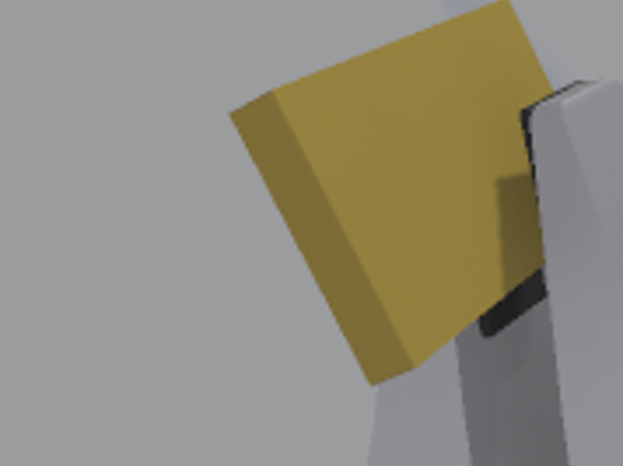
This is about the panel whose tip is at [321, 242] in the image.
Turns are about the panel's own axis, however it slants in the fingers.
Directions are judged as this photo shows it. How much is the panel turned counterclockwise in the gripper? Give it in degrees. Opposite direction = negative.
+16
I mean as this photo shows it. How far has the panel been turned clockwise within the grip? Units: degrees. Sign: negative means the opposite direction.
-16
